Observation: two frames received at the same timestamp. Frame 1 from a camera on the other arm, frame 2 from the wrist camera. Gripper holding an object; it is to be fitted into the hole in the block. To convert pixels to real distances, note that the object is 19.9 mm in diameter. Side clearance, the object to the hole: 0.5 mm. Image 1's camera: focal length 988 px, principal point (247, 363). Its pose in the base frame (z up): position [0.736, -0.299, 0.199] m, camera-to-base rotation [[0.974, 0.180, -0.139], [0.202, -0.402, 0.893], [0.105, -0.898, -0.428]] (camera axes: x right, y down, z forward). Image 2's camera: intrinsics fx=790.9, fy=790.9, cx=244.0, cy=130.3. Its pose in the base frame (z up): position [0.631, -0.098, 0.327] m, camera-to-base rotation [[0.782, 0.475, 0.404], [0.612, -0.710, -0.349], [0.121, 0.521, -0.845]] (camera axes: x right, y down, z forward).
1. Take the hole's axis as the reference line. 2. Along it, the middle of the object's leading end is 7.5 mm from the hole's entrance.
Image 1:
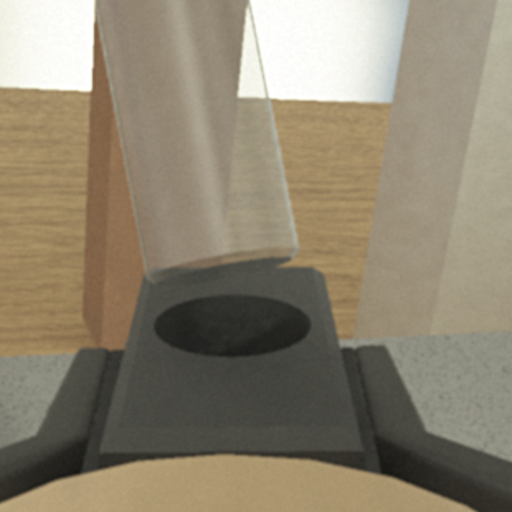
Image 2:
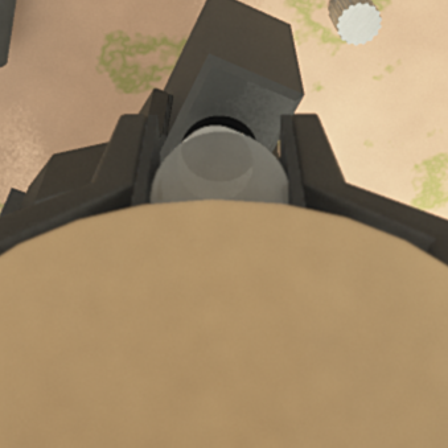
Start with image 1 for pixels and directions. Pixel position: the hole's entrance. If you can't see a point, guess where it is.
(232, 323)
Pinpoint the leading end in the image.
(224, 271)
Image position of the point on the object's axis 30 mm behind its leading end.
(180, 44)
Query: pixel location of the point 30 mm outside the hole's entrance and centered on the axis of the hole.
(229, 92)
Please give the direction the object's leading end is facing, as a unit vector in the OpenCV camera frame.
[0.19, 0.98, -0.01]
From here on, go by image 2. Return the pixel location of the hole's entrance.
(219, 149)
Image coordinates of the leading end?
(215, 163)
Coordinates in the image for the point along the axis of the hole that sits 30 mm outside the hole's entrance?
(218, 212)
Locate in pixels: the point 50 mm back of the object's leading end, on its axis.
(217, 177)
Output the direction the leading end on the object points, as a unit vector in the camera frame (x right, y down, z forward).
[-0.05, -0.01, 1.00]
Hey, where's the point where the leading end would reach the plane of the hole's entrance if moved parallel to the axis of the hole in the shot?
(215, 149)
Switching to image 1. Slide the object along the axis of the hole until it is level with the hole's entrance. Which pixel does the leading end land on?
(225, 325)
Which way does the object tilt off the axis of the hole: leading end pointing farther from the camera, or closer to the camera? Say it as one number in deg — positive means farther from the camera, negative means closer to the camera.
-26
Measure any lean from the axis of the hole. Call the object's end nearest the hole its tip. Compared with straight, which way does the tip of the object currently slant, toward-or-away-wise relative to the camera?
Toward the camera
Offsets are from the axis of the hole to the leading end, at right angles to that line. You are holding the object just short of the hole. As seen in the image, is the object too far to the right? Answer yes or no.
No
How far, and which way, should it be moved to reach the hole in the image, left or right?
0.9 mm right
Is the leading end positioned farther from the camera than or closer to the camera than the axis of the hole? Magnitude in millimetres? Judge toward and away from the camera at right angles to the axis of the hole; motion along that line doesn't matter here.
closer, 0.4 mm
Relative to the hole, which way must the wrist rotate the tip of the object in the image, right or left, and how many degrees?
Left, 10 degrees
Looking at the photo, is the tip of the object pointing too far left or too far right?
It's pointing too far right.
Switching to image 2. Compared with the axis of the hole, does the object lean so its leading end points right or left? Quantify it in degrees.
left, 1 deg
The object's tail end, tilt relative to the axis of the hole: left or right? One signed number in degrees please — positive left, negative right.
-1
